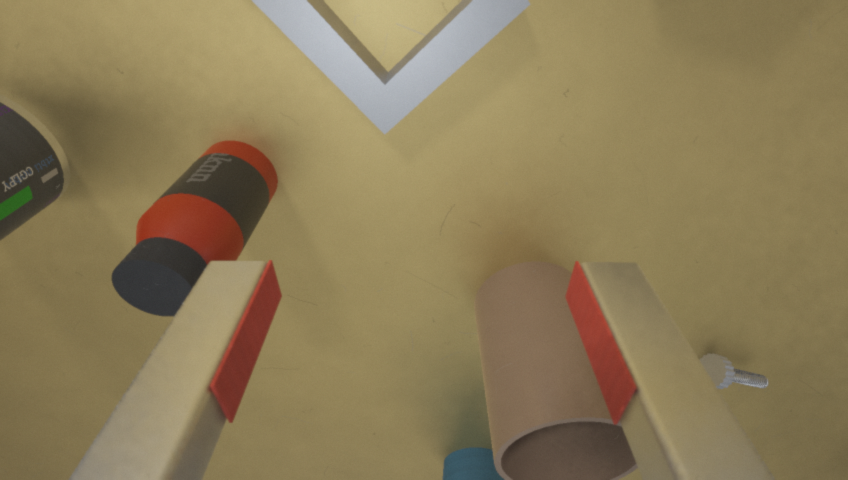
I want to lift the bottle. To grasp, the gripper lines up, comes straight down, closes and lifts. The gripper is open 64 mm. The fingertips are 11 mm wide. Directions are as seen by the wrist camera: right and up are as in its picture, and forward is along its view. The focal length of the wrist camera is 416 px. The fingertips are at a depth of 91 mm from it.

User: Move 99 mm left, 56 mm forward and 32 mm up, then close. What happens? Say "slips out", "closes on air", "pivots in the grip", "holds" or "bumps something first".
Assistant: closes on air

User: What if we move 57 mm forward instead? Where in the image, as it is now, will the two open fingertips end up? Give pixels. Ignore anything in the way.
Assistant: (333, 263) and (513, 264)

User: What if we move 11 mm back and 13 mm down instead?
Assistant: (256, 354) and (591, 355)

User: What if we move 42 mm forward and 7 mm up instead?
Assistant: (323, 244) and (524, 245)

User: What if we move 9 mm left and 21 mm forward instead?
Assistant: (272, 272) and (509, 272)

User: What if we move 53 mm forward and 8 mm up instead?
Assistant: (331, 242) and (516, 243)
